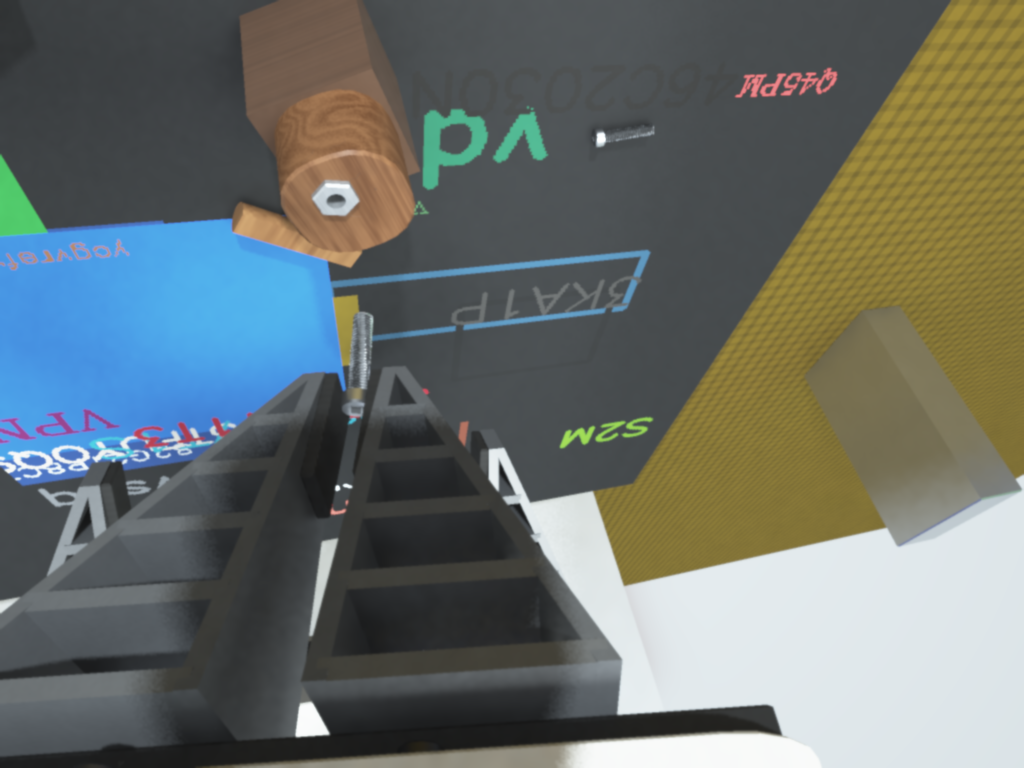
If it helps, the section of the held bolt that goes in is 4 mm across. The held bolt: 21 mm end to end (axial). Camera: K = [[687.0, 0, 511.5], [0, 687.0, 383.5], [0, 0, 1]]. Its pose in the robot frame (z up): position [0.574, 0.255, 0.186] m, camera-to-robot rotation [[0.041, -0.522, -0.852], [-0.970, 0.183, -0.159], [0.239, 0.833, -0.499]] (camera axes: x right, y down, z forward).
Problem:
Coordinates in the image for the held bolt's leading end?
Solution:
(363, 317)
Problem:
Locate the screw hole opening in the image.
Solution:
(336, 201)
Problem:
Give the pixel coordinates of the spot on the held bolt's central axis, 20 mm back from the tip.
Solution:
(357, 403)
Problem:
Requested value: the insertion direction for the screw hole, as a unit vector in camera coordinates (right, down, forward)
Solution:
[-0.24, -0.83, 0.50]
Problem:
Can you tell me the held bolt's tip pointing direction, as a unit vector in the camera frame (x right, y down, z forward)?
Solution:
[-0.06, -0.85, 0.53]
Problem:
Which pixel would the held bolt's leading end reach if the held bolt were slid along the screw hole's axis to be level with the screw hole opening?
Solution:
(343, 197)
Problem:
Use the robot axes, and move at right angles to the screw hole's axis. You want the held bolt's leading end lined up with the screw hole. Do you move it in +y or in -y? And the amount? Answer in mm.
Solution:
+y, 2 mm
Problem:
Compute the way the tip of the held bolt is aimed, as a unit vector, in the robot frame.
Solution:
[-0.01, -0.18, -0.98]
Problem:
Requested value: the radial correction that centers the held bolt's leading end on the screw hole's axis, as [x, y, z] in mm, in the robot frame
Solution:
[-1.0, 1.8, 0.0]
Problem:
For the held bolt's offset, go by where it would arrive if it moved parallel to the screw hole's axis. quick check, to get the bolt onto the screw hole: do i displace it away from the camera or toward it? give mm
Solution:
away from the camera, 1 mm
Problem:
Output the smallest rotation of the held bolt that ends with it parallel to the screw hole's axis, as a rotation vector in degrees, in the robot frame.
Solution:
[11, -1, 0]
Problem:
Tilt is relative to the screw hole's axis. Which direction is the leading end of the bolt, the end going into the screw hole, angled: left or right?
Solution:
right
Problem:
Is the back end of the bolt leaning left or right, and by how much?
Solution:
Left, 11°
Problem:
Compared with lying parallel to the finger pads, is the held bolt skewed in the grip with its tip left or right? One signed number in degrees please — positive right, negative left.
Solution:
0
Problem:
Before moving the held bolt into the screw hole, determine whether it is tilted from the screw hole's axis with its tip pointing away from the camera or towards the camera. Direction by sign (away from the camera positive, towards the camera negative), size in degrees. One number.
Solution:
0
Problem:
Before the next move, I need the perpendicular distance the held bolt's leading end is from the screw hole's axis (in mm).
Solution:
2 mm
